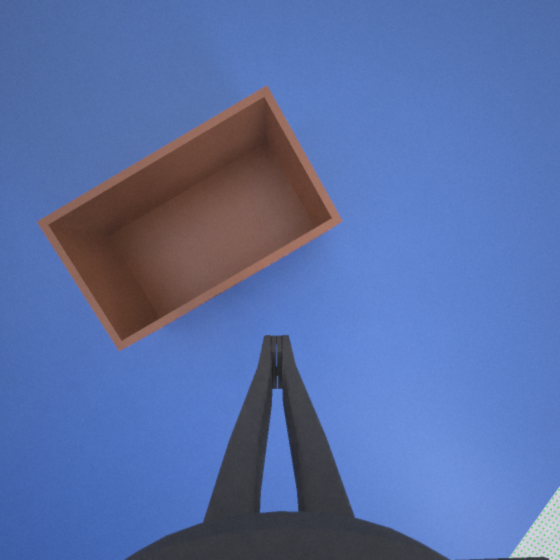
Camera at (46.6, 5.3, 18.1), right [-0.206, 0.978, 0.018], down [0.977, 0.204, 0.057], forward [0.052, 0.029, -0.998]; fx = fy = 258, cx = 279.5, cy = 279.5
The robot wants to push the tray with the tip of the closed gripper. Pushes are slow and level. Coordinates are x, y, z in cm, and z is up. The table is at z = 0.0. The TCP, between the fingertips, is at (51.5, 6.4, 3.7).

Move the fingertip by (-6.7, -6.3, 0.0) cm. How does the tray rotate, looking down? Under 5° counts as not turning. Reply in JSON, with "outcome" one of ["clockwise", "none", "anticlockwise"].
{"outcome": "none"}
